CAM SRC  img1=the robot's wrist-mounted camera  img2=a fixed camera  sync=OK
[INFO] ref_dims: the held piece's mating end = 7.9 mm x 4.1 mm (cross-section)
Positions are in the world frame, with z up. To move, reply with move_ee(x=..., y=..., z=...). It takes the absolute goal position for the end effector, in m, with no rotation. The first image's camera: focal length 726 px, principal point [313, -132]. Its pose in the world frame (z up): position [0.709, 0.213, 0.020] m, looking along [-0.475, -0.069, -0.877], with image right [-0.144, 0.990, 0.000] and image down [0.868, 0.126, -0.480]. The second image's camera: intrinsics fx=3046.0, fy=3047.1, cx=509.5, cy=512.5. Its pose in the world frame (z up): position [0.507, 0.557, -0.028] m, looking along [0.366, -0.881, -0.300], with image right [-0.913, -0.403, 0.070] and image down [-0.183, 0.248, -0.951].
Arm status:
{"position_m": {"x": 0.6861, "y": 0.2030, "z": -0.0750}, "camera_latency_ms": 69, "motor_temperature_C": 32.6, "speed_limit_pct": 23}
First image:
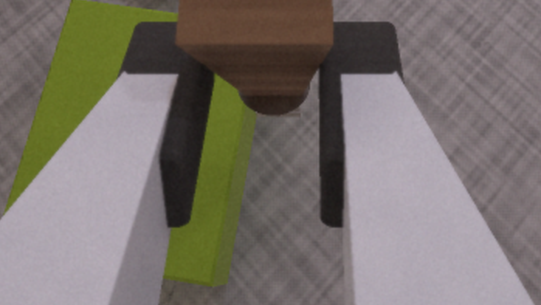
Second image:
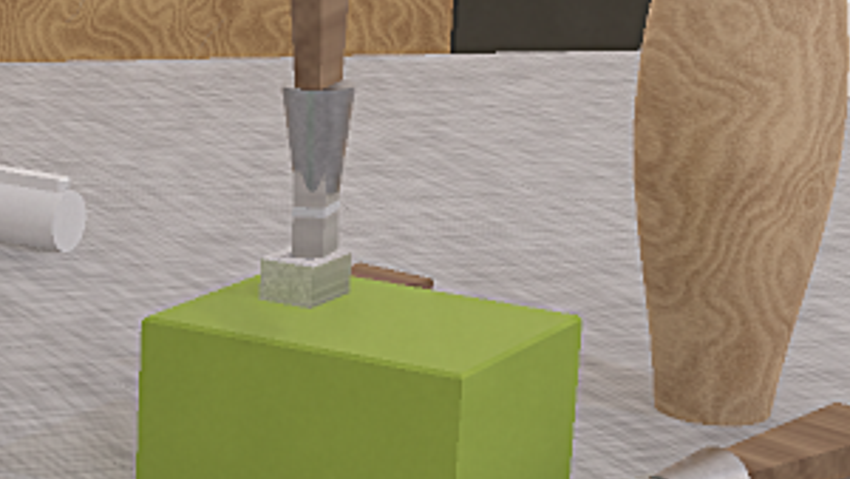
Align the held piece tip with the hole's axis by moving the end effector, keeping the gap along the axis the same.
move_ee(x=0.7046, y=0.1692, z=-0.0750)
